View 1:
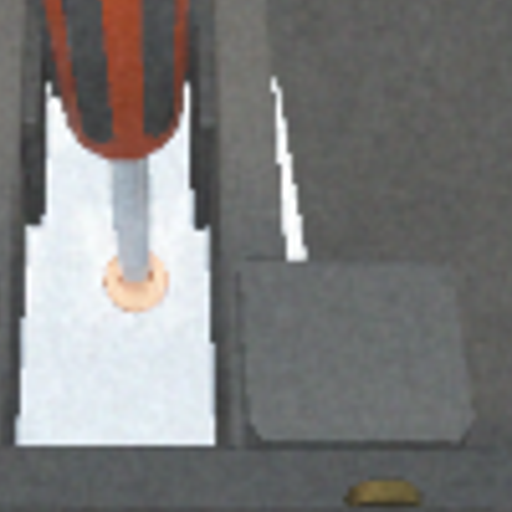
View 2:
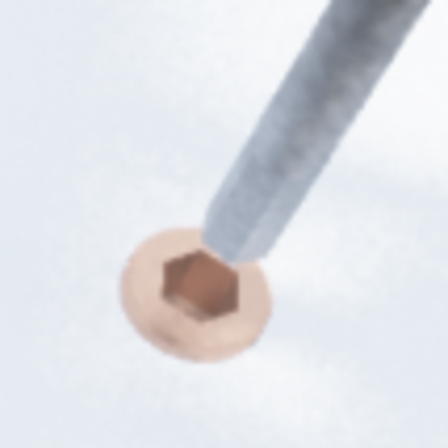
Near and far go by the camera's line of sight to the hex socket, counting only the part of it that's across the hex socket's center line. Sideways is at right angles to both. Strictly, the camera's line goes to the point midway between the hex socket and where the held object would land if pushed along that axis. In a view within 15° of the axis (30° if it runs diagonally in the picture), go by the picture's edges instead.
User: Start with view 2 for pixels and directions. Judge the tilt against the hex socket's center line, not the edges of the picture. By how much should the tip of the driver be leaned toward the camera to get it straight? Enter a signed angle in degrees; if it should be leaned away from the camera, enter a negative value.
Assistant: -2°

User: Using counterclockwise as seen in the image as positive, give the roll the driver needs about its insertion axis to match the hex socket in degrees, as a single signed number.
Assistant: 7
